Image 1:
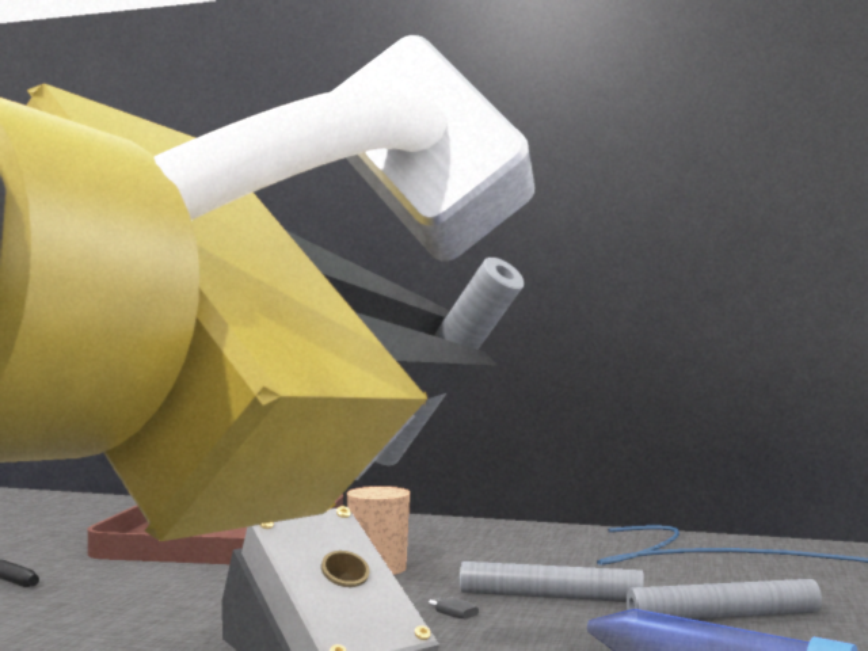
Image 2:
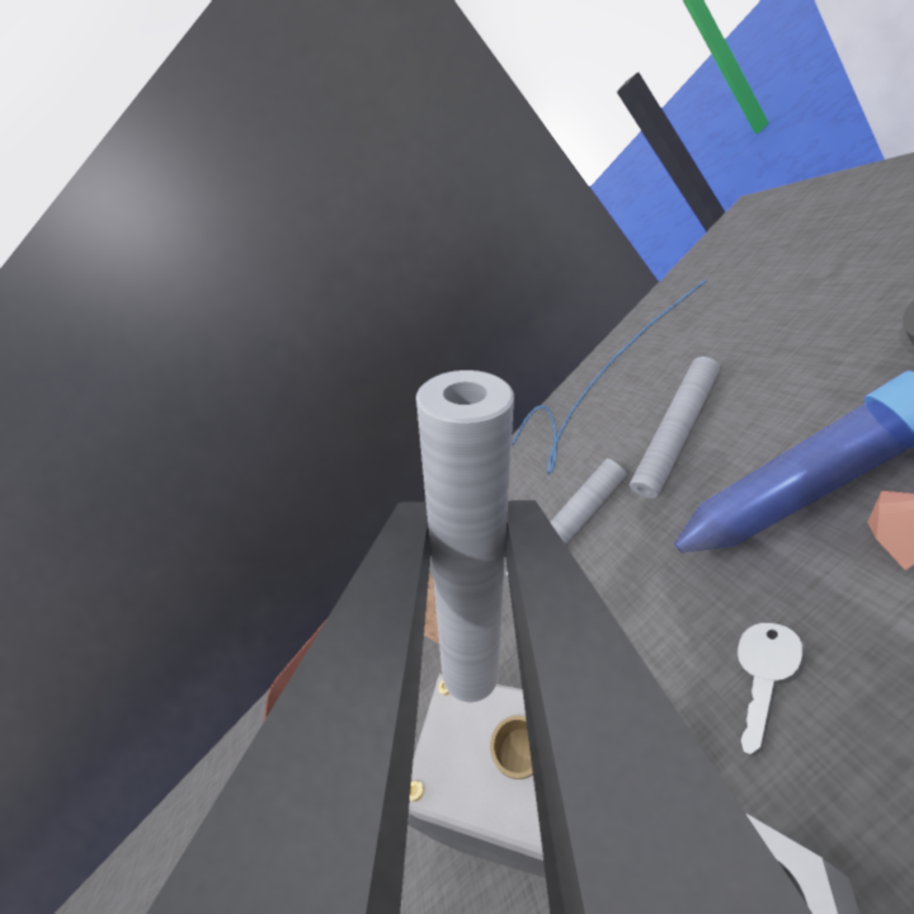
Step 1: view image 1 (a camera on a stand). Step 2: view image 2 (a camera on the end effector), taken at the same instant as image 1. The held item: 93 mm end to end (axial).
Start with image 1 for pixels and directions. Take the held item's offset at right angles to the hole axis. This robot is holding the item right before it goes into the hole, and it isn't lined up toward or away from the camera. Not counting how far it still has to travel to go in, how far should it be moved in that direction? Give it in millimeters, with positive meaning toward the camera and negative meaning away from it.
+0.9 mm
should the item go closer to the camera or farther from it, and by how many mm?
closer to the camera, 0.9 mm
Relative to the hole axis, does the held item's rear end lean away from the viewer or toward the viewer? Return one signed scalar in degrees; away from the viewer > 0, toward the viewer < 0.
-7.2
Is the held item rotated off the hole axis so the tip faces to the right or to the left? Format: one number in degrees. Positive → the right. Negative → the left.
-14.7
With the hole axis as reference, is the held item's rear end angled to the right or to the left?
right
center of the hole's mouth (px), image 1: x=345, y=566
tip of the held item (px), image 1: x=381, y=449
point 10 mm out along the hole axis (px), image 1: x=351, y=548
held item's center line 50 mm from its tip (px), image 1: x=443, y=359
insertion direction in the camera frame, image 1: [-0.26, 0.87, 0.42]
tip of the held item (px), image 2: x=470, y=673
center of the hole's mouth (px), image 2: x=516, y=745
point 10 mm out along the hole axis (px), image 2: x=510, y=735
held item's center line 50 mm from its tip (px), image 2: x=468, y=560
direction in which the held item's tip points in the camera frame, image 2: [0.03, 0.78, 0.63]
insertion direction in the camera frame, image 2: [0.30, 0.71, 0.64]
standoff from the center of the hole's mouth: 58.8 mm
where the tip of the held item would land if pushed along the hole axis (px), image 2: x=516, y=741
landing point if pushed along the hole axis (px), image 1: x=347, y=565
